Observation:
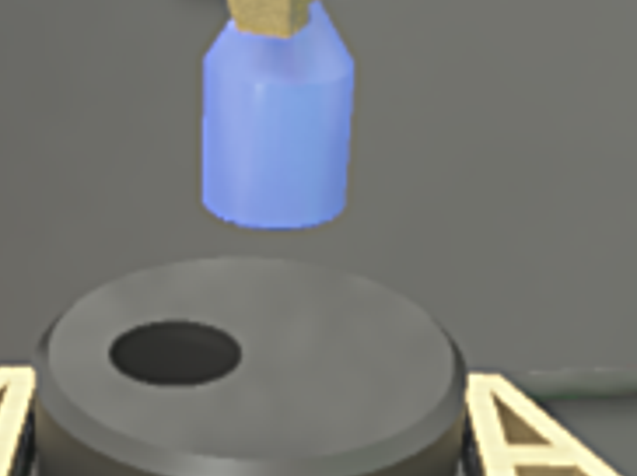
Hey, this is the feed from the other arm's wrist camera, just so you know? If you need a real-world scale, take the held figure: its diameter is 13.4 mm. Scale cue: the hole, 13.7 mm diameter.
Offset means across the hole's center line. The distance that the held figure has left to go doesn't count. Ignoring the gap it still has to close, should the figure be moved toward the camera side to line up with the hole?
No
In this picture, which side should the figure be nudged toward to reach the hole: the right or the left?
It should be nudged toward the left.
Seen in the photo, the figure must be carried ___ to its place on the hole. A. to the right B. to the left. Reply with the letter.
B
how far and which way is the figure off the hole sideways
9.2 mm right
